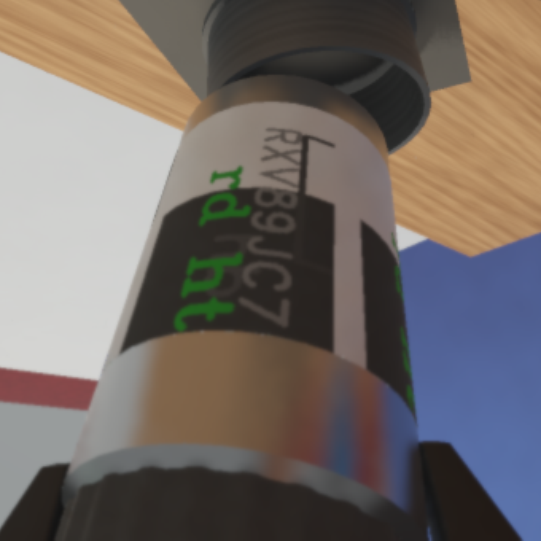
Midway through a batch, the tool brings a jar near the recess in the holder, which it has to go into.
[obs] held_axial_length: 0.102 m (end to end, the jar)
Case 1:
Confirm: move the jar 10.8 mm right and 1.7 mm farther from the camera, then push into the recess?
No. Swing the jar's back end 7° right and 18° farther from the camera, pivoting on its leading end. Then make that move, and guide it straight in.
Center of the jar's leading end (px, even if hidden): [283, 155]
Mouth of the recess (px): [317, 119]
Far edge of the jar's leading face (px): [288, 221]
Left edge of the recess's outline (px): [214, 129]
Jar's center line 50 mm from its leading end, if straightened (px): [297, 347]
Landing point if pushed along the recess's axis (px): [280, 120]
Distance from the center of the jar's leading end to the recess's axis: 11.0 mm
